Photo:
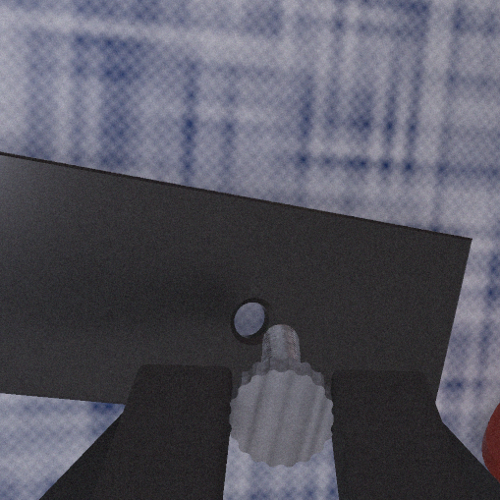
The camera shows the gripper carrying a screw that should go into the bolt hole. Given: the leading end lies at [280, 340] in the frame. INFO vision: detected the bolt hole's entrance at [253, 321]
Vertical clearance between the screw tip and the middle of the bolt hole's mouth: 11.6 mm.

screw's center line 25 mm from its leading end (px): [281, 418]
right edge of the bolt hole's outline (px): [270, 320]
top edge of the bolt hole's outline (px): [253, 303]
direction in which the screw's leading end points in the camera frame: [0.01, -0.35, 0.94]
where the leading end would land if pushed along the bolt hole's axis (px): [253, 322]
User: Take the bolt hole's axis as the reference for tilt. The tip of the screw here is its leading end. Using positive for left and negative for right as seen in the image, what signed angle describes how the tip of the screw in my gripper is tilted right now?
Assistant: -20.3°
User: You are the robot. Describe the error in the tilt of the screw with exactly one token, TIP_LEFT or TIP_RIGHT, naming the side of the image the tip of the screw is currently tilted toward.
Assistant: TIP_RIGHT
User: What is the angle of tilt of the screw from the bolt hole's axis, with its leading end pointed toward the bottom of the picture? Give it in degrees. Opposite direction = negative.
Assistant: -6.7
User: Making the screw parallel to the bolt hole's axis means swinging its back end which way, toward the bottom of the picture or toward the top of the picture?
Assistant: up
